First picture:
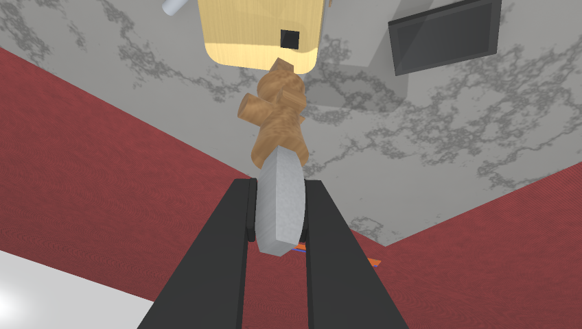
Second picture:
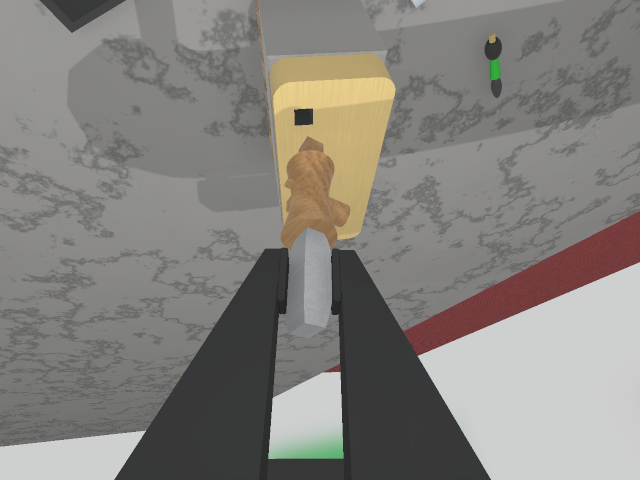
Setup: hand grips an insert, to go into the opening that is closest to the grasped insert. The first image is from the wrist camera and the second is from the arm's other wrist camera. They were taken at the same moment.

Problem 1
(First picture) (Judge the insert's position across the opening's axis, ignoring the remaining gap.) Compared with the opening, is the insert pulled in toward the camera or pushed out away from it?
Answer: Pushed out
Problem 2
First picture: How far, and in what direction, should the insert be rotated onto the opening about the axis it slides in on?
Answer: 29 degrees counterclockwise
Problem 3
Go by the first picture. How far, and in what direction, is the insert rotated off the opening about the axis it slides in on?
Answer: 29 degrees clockwise
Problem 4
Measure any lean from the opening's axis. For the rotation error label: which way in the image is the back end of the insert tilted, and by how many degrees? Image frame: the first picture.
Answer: Right, 10°
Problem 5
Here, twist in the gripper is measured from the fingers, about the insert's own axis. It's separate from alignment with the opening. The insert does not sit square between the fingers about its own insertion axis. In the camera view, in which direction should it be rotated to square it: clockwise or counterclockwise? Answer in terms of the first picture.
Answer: Counterclockwise
